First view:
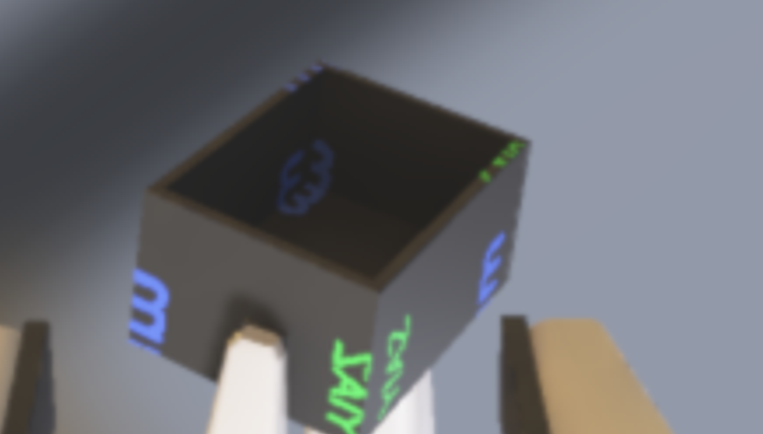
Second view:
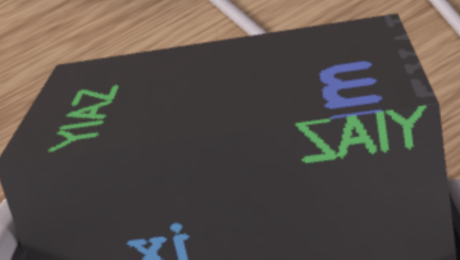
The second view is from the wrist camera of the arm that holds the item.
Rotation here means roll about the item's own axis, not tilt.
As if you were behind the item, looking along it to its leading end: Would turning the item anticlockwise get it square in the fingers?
no
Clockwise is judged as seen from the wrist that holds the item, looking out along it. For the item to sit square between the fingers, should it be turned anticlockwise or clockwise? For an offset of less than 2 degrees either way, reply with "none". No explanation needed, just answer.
clockwise
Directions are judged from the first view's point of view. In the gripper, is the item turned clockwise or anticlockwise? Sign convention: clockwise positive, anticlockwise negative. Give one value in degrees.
+9.2
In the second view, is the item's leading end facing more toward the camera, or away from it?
away
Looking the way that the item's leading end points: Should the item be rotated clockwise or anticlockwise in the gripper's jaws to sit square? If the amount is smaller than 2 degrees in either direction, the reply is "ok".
clockwise
